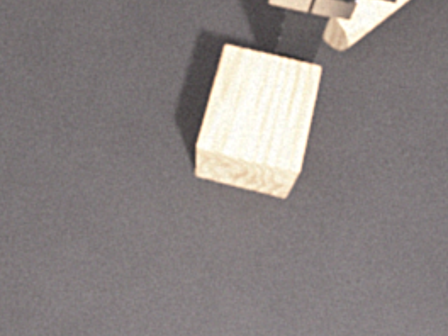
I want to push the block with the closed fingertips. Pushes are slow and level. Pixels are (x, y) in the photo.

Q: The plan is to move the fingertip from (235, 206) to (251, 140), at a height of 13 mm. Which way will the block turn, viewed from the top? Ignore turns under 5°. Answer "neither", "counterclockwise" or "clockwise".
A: neither
